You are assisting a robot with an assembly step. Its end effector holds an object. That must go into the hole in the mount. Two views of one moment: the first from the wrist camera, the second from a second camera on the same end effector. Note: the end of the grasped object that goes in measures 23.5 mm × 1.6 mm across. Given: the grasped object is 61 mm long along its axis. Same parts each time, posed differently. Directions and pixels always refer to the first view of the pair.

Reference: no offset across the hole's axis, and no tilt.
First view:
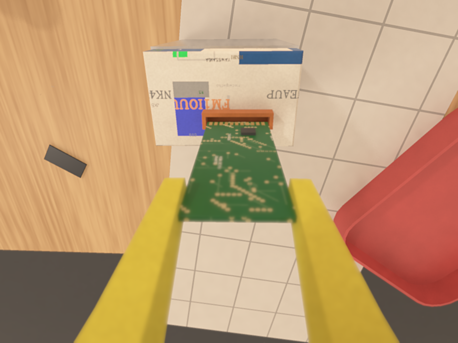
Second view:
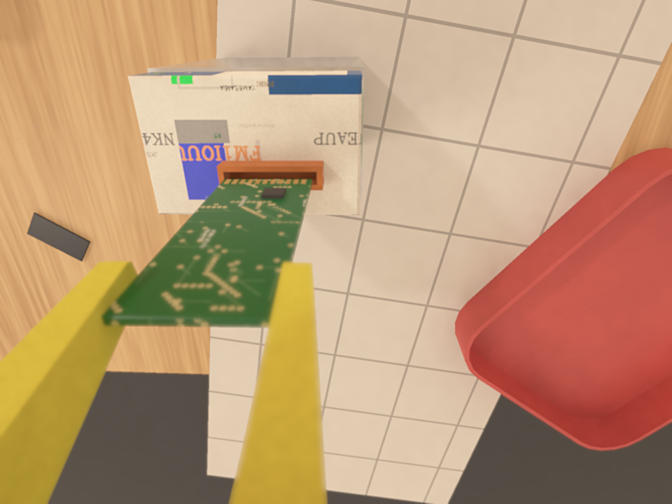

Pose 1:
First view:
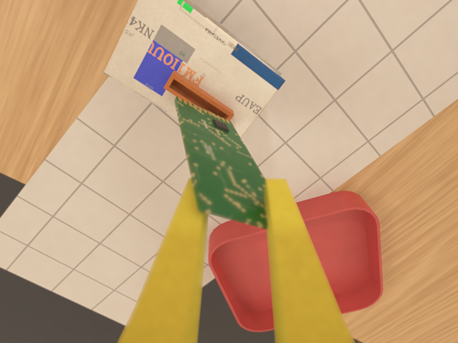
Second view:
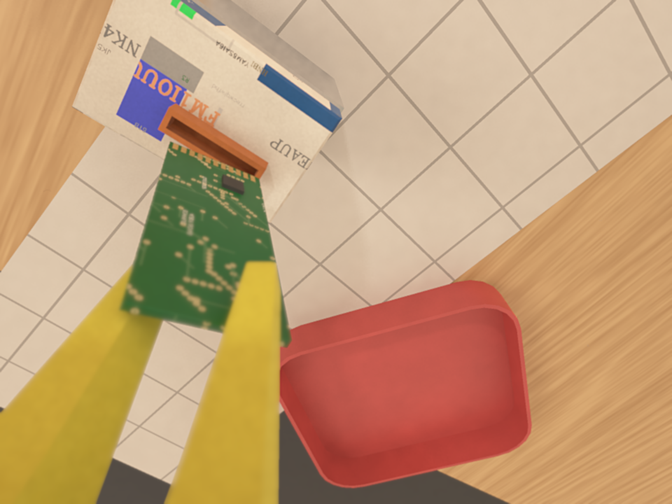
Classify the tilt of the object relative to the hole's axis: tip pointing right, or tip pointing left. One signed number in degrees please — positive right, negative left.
-11.7
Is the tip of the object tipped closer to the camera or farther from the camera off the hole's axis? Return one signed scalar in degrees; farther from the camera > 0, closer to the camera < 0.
-2.4
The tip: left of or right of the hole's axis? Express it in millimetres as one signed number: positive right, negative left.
2
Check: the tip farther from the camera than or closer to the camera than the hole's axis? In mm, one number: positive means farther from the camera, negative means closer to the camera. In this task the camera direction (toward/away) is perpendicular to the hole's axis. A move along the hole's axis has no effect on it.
1
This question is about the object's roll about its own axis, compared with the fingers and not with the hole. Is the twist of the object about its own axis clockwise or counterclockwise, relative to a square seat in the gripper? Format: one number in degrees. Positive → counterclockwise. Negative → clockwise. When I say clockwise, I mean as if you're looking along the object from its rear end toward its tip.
-30.9
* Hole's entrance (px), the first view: x=199, y=101
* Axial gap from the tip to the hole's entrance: 6 mm

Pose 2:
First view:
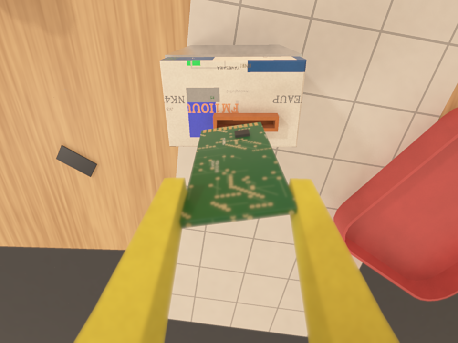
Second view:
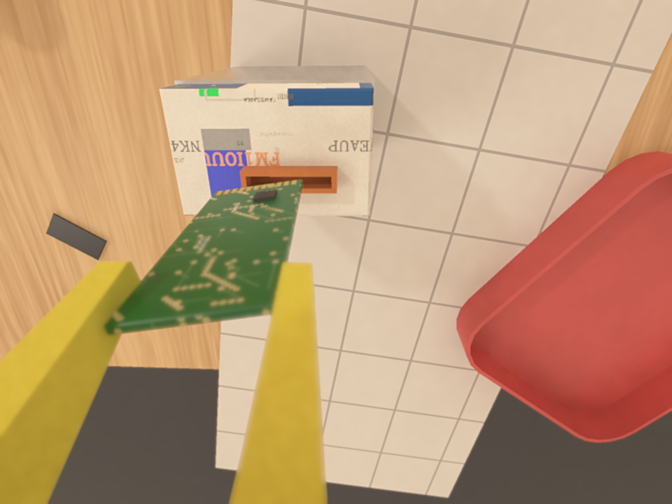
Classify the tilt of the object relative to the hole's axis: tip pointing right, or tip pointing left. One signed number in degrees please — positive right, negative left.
-2.7
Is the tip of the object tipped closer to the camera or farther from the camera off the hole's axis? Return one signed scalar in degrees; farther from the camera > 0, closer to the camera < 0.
1.9
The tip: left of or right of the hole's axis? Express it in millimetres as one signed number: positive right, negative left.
-6
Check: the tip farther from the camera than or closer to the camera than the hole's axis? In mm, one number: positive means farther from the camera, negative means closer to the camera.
-3
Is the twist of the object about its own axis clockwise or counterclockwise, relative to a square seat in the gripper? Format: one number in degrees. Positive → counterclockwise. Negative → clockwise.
7.6
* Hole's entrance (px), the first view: x=245, y=124
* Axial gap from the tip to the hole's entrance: 12 mm
